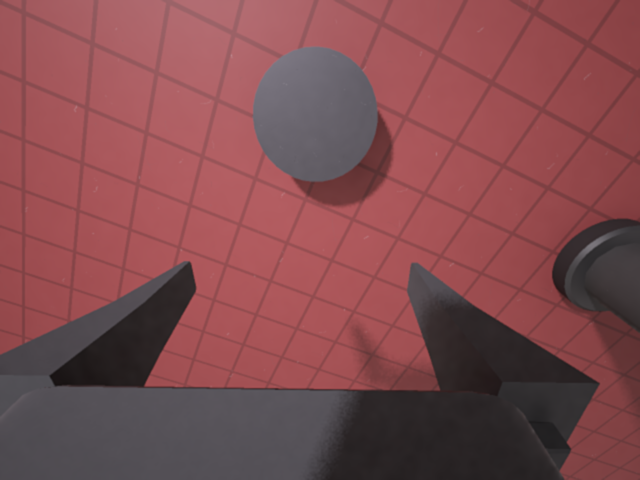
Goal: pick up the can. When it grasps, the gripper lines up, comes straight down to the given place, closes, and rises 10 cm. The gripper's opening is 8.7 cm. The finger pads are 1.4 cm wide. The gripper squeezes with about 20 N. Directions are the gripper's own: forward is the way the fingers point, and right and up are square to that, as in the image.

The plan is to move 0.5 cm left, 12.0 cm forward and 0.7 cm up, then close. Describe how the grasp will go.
A finger catches its edge, and pushes it aside.

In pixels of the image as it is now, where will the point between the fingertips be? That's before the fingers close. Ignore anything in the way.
(305, 183)

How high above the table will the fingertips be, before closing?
3.0 cm

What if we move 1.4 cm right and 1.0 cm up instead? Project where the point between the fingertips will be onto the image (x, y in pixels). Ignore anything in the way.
(334, 253)

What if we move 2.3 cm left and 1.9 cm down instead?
(248, 313)
